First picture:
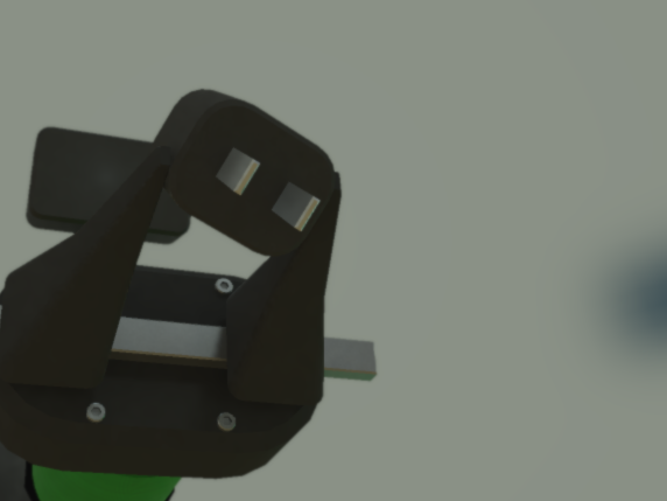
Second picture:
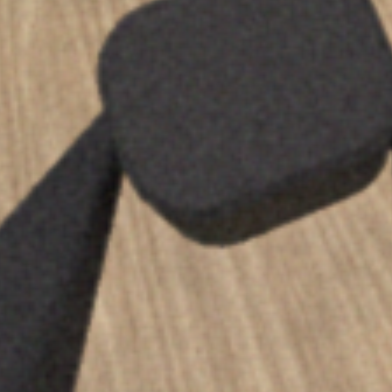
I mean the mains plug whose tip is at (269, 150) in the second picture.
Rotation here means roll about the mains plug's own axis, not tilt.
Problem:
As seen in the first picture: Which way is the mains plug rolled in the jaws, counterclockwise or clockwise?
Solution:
clockwise
